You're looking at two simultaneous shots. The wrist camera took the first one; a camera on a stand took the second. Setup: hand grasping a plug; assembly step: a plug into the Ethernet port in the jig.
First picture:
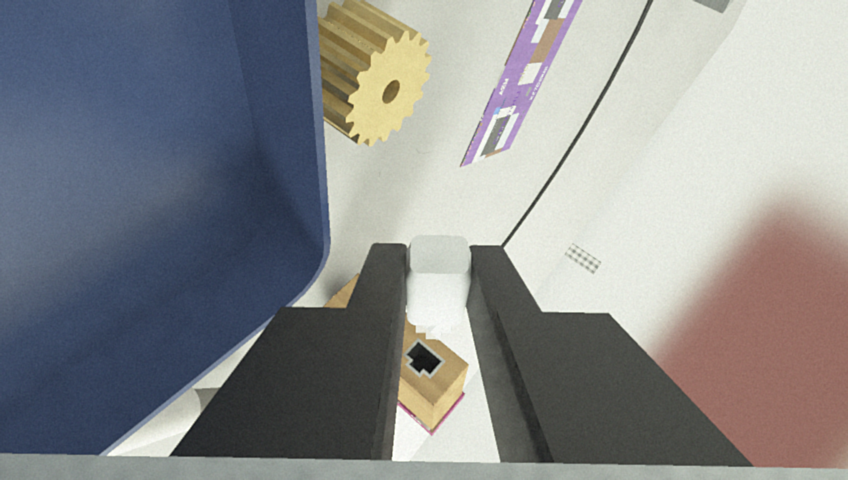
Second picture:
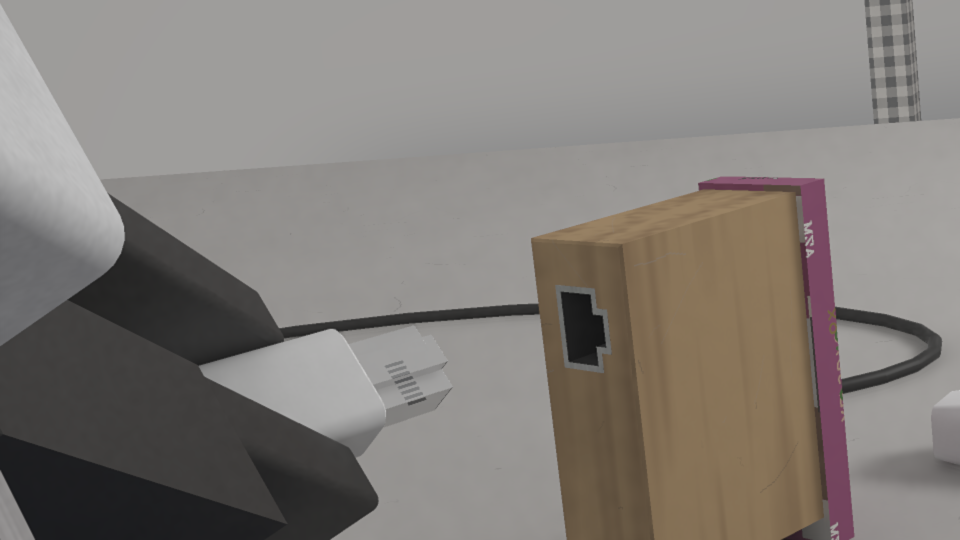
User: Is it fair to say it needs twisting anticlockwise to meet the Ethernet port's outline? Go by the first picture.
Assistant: No
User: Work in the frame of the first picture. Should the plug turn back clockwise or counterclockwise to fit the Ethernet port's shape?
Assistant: clockwise
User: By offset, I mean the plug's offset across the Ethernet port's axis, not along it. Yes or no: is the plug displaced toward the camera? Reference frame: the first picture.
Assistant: No
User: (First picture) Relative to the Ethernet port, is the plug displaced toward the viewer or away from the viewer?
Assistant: Away from the viewer
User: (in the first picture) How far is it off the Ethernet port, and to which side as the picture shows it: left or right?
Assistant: 3.0 mm to the right
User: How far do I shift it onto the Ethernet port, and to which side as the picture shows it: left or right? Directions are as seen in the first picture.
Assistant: 3.0 mm to the left
